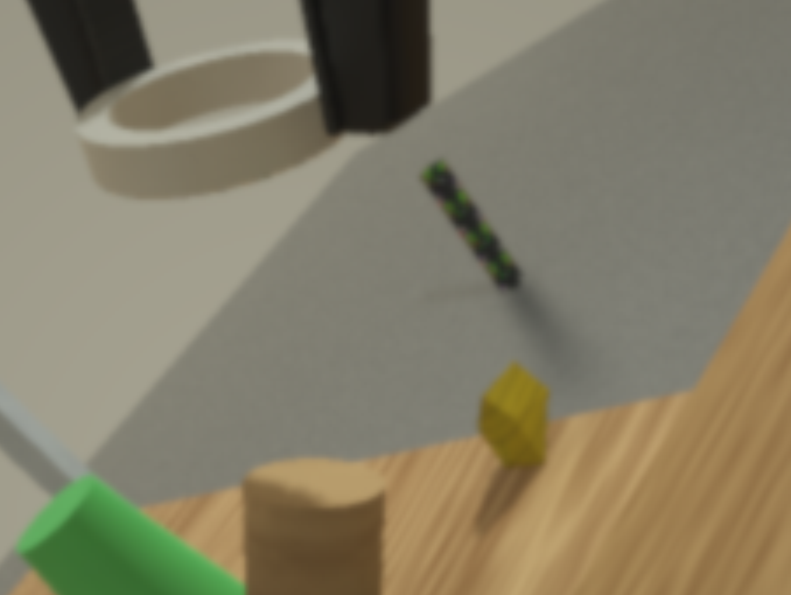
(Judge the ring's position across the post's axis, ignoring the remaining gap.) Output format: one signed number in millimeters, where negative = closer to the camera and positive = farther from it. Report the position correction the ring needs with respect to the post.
-13.8
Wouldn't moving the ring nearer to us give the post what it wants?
Yes
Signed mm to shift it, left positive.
-9.0 mm
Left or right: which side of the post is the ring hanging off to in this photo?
left
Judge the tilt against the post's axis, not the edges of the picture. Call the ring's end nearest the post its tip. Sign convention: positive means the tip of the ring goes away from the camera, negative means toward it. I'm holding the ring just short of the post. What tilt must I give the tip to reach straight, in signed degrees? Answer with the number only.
-17
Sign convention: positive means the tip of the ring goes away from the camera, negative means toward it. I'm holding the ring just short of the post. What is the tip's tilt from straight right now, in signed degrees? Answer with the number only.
17
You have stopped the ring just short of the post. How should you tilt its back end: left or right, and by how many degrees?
Right, 13°
